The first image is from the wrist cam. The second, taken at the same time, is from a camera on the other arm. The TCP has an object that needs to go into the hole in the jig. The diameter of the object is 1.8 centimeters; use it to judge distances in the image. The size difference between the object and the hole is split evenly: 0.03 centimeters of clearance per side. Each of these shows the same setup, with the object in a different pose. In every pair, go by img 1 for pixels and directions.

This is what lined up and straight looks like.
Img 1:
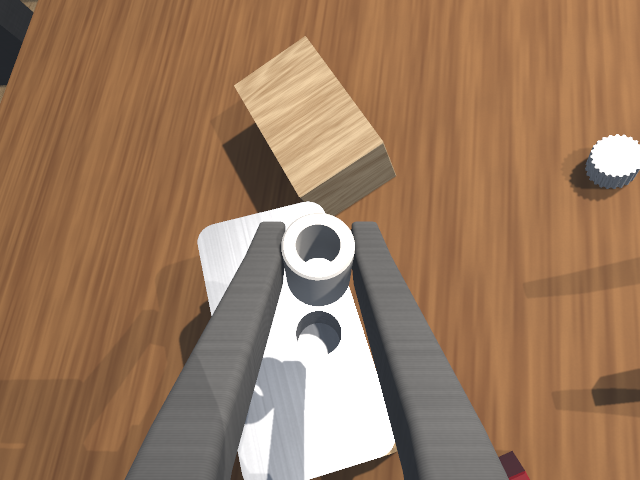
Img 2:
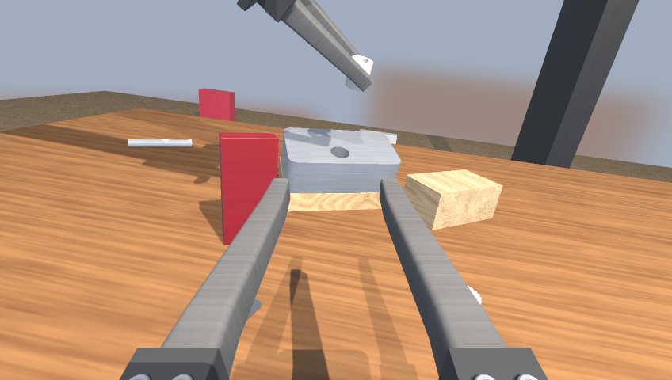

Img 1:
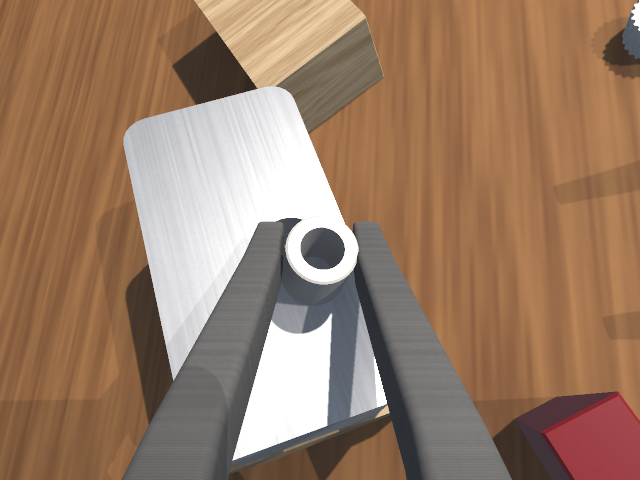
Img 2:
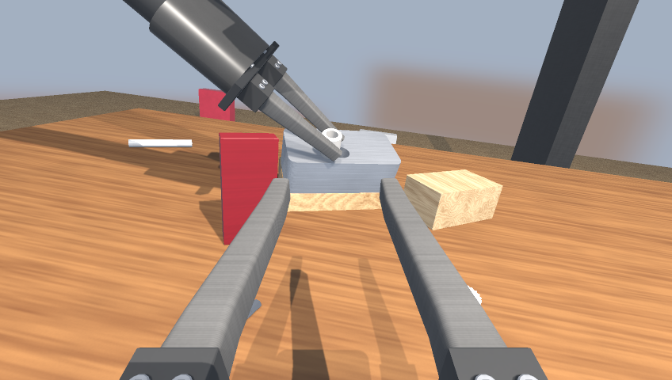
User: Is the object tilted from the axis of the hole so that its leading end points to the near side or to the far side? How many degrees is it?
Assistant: 4 degrees to the far side
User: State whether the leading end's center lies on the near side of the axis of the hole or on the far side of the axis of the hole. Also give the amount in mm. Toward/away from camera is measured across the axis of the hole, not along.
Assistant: 10 mm to the near side
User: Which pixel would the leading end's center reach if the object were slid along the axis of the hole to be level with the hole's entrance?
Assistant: [312, 276]
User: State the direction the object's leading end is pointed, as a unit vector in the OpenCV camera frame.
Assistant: [-0.13, 0.37, 0.92]
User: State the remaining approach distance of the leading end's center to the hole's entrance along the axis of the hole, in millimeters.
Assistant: 1 mm

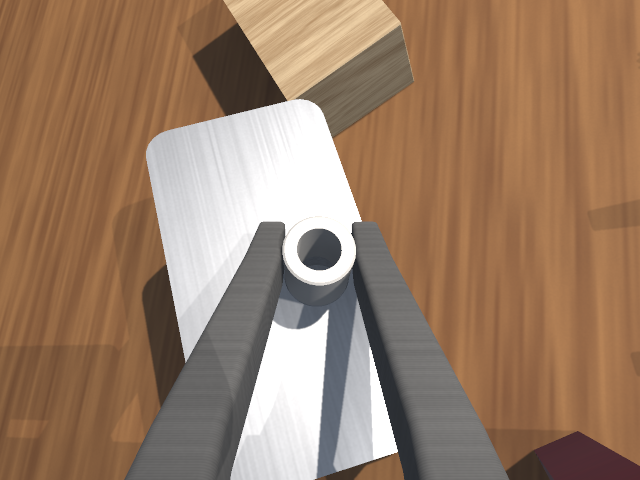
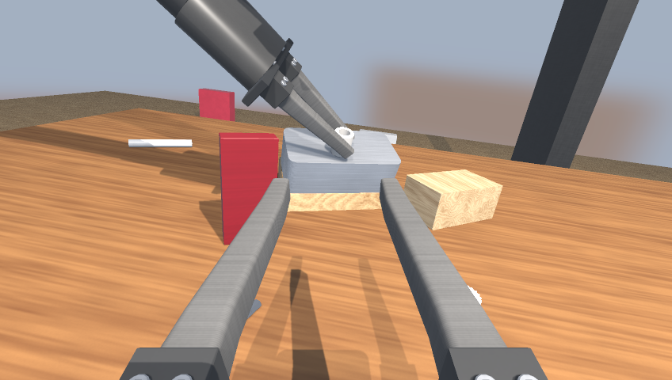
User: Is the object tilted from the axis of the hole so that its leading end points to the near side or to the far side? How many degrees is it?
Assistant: 0 degrees
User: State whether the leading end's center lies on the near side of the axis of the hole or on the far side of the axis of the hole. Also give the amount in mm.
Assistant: 0 mm
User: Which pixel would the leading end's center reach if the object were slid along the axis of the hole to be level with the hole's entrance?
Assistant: [316, 275]
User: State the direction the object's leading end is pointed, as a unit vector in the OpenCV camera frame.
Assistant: [-0.04, 0.36, 0.93]
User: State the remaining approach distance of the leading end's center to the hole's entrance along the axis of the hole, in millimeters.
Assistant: 1 mm

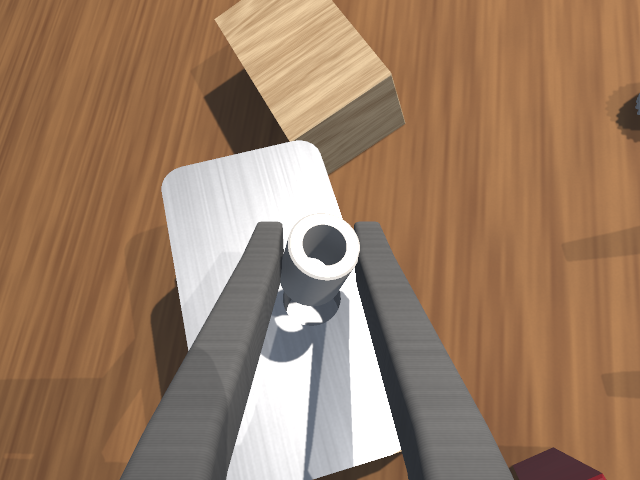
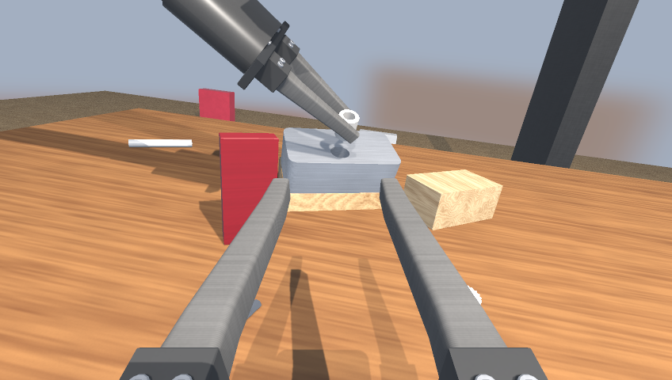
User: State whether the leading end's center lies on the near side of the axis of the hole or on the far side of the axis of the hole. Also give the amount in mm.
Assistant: 0 mm
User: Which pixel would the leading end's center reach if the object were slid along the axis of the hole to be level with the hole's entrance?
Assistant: [311, 297]
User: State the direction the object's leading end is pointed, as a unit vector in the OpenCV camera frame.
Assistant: [-0.18, 0.42, 0.89]
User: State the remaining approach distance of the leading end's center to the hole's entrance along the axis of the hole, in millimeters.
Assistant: 20 mm

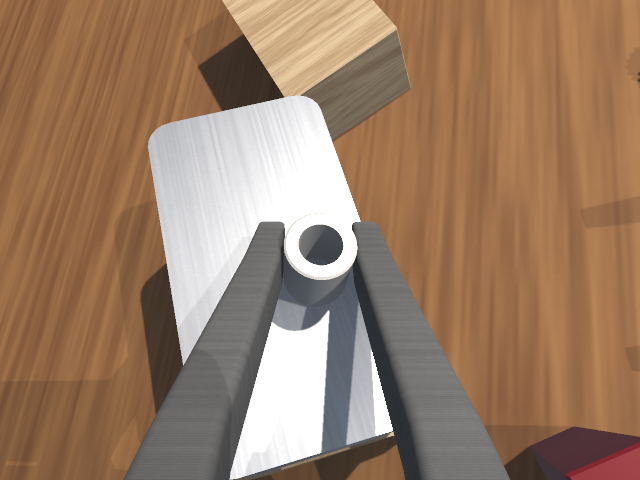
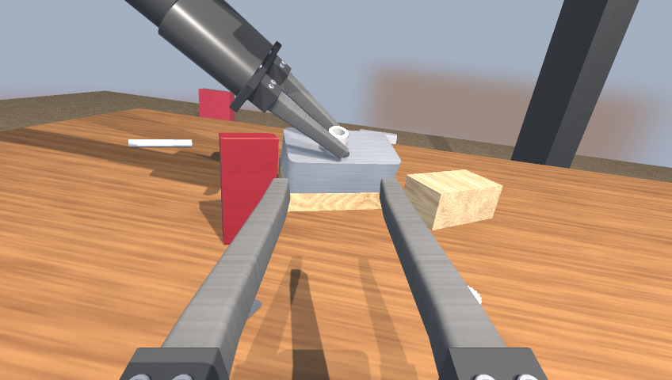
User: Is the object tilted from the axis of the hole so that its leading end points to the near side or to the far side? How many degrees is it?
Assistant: 0 degrees
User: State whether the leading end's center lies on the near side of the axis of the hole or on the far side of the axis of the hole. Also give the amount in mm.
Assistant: 6 mm to the near side
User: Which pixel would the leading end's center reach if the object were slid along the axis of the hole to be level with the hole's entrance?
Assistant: [315, 277]
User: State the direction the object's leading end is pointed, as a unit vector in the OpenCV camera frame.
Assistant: [-0.08, 0.42, 0.90]
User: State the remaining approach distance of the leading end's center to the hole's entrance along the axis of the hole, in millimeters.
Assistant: 2 mm
